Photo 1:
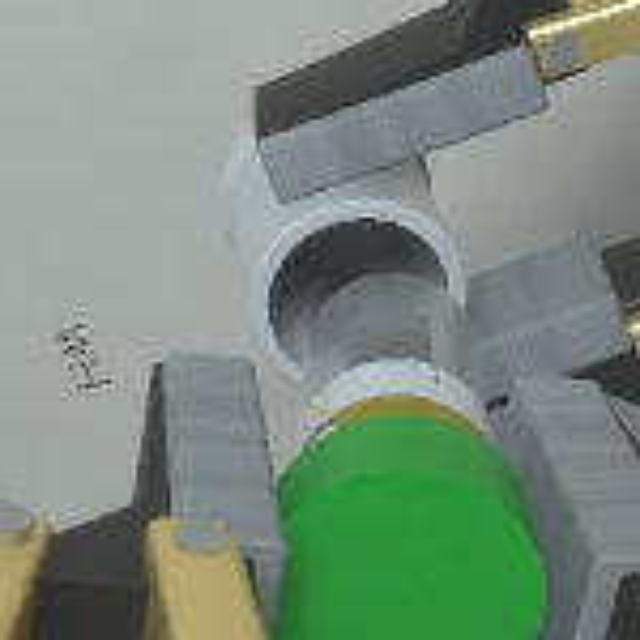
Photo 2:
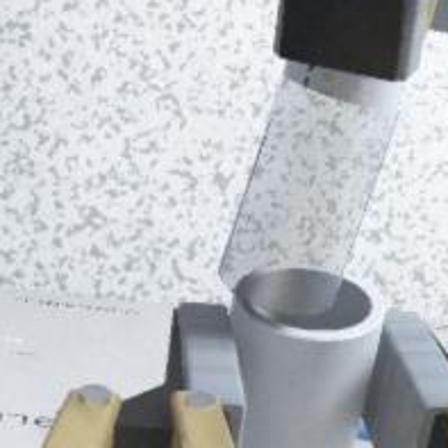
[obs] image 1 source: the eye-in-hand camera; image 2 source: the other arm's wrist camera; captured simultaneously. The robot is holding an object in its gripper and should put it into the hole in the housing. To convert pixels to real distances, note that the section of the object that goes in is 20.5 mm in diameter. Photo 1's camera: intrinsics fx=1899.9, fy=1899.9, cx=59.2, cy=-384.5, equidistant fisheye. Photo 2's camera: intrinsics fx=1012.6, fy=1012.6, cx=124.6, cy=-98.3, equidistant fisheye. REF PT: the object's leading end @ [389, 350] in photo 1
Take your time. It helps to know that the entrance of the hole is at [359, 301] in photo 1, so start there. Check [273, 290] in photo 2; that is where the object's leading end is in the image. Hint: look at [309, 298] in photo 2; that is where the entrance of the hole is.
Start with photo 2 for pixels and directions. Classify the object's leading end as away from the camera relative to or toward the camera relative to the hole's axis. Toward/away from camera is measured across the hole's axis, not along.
toward

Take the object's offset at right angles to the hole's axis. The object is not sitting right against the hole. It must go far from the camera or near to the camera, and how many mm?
Far from the camera, by 2.8 mm.
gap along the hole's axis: 2.0 mm
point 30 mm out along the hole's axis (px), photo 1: [394, 413]

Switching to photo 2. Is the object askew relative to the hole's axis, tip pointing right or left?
left
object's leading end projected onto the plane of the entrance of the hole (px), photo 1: [387, 344]

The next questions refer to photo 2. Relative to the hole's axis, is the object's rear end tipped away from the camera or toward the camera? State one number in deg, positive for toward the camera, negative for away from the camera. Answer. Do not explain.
-6

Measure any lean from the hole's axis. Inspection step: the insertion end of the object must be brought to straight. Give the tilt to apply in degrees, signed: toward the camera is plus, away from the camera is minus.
-6°
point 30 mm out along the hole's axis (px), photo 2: [336, 140]
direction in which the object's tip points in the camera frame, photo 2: [-0.27, 0.96, 0.06]
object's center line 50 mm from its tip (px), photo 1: [395, 497]
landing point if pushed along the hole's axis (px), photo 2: [271, 300]

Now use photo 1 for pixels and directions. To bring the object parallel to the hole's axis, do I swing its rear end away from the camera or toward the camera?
away

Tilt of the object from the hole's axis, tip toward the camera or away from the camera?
away
